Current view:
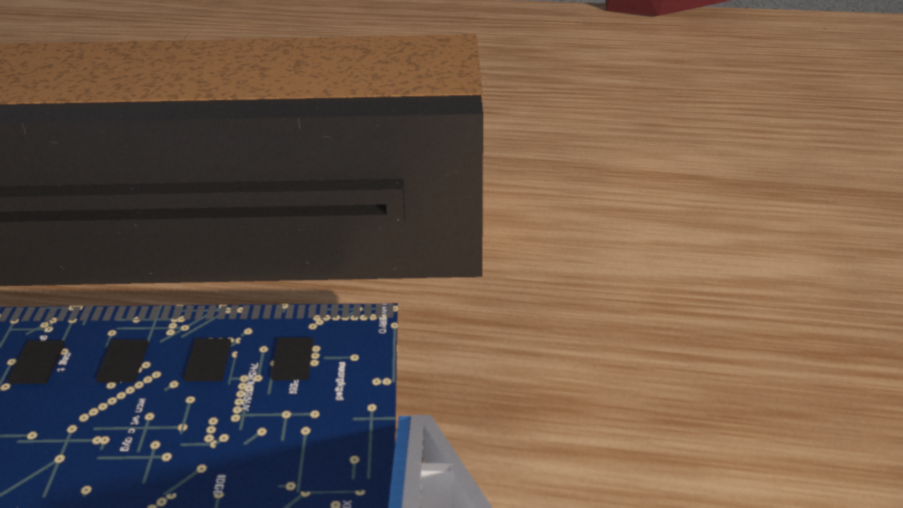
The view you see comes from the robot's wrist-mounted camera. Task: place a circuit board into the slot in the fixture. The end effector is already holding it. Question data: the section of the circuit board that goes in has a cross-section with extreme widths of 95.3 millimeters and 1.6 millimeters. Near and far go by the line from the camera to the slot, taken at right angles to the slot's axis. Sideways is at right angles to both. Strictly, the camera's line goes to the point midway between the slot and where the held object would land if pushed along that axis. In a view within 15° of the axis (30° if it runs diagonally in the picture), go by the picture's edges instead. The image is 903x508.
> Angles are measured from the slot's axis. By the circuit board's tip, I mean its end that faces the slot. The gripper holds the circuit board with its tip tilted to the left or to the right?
The tip is tilted to the left.
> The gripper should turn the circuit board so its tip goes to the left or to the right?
So the tip goes to the right.
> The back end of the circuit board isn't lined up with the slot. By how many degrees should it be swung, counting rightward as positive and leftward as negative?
-3.6°
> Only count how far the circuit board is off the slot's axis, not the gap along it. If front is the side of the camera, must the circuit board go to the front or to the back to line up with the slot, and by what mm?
To the front, 3.3 mm.
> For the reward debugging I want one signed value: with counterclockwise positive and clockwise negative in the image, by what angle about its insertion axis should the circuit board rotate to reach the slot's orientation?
2.2°
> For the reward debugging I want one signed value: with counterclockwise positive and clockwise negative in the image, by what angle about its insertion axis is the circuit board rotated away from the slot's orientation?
-2.2°
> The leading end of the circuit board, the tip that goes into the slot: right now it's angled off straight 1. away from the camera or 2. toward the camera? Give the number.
2
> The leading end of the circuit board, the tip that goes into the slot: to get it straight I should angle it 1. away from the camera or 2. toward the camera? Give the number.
1
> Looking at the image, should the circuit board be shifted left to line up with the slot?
Yes
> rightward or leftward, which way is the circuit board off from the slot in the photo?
rightward
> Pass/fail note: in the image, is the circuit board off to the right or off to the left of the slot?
Off to the right
